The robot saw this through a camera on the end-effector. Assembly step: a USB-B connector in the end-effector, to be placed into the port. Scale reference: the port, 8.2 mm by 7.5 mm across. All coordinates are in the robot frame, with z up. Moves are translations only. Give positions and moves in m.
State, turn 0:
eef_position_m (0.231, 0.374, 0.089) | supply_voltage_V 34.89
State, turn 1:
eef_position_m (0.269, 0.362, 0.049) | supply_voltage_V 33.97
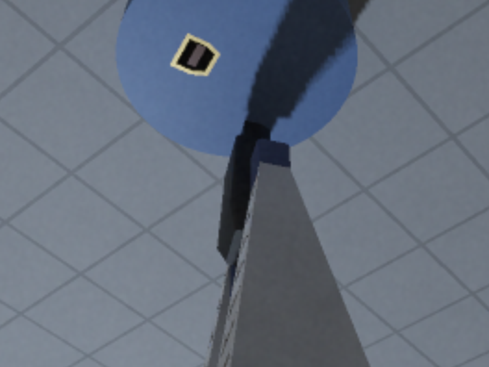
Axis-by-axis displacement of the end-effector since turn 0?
(0.038, -0.012, -0.040)

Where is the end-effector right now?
(0.269, 0.362, 0.049)

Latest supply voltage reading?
33.97 V

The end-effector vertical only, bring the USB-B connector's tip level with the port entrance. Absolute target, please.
(0.269, 0.362, 0.048)
